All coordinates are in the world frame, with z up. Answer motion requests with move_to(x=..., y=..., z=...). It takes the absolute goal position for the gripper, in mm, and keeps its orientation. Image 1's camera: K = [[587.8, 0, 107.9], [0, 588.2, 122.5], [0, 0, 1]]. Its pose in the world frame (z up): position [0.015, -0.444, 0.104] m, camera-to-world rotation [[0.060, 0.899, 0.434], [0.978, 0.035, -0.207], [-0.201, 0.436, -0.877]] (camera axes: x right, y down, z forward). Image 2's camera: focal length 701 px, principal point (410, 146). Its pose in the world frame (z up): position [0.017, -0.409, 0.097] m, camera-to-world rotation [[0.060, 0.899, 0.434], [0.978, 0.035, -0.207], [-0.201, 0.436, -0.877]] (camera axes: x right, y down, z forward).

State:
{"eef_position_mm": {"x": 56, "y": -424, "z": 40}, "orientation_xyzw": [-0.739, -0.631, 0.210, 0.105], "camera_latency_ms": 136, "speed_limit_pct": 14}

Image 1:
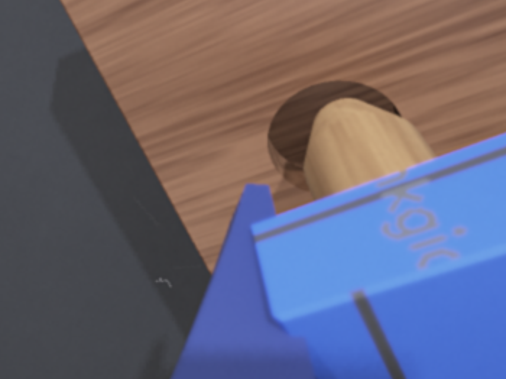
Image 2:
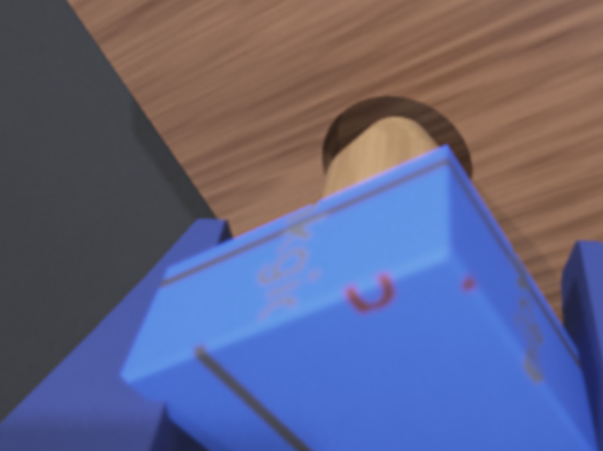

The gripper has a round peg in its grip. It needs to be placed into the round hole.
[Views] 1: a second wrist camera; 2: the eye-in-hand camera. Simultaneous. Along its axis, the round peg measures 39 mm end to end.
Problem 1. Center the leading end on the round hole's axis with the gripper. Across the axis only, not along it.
move_to(x=60, y=-425, z=40)
